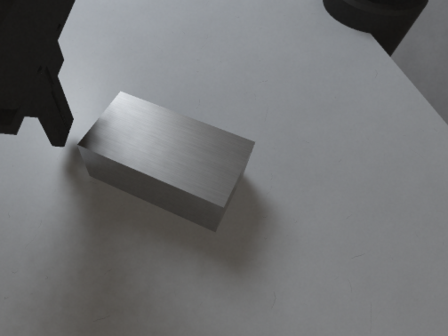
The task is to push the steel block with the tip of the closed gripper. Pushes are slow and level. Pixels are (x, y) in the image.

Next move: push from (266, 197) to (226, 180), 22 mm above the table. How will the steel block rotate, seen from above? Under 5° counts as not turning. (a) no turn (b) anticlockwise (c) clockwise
a
